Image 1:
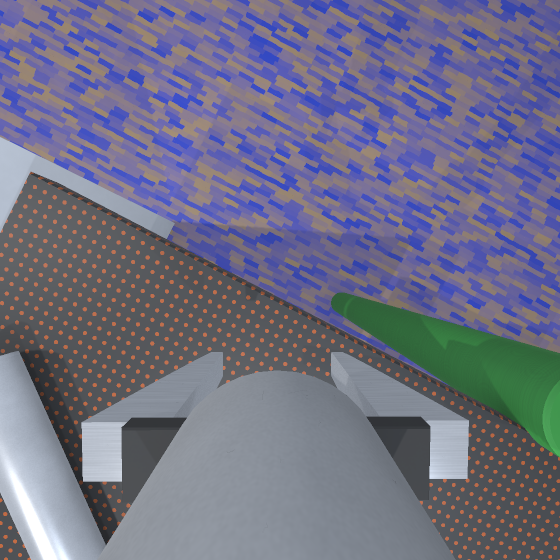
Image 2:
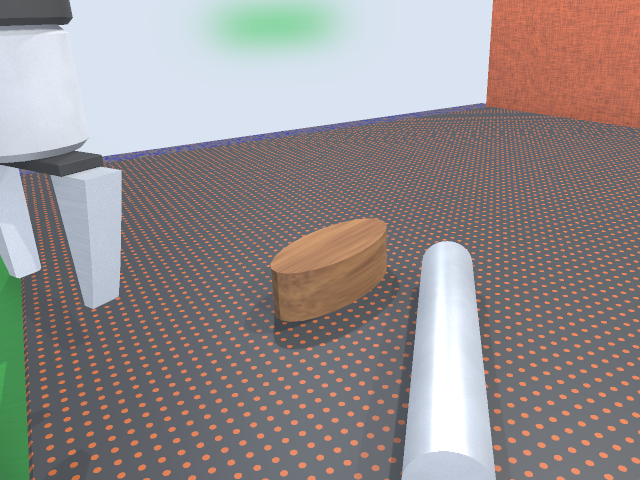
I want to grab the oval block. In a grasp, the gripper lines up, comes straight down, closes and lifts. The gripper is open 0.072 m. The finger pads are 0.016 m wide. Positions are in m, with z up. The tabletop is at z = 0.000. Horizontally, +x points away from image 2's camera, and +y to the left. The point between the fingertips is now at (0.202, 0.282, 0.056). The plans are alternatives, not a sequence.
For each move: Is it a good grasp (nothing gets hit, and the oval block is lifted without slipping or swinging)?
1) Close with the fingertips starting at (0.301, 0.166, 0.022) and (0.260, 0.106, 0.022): Yes
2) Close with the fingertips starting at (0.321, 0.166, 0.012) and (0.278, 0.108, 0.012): No
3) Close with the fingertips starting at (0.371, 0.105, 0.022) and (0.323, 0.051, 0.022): No
